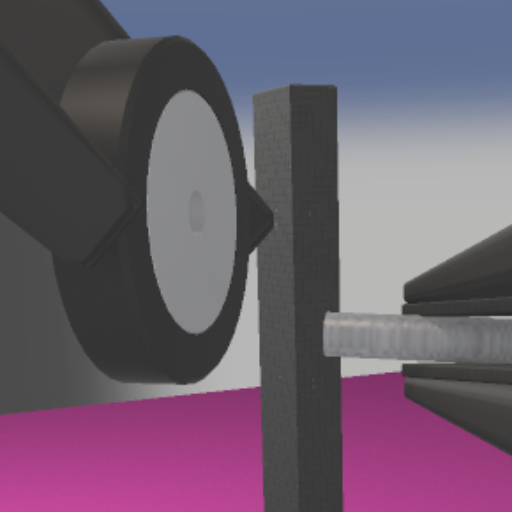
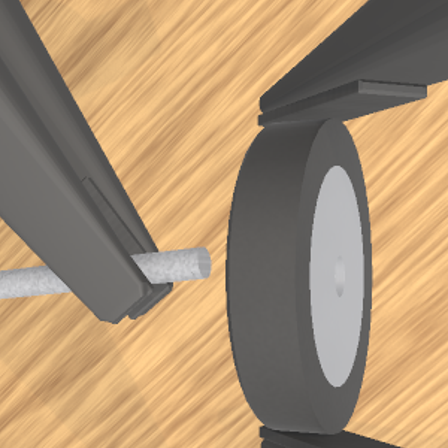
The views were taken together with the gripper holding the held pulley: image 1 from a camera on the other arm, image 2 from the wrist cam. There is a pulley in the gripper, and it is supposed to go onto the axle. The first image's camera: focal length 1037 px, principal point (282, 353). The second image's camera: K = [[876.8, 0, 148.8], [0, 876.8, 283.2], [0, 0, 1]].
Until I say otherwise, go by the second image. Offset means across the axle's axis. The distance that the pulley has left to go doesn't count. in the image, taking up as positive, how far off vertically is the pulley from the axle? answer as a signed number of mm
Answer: -3.6 mm

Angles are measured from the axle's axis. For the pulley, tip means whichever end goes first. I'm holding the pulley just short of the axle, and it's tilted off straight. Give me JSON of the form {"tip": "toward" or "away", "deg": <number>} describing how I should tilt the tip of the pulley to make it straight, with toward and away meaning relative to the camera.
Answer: {"tip": "away", "deg": 2}

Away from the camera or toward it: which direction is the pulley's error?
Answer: Toward the camera.

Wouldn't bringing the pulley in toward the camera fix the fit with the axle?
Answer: No

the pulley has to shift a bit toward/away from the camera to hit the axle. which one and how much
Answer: away, 16.0 mm

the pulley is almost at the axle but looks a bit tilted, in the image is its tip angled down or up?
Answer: its tip is angled up.

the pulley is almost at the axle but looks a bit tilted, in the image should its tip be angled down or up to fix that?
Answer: its tip should be angled down.
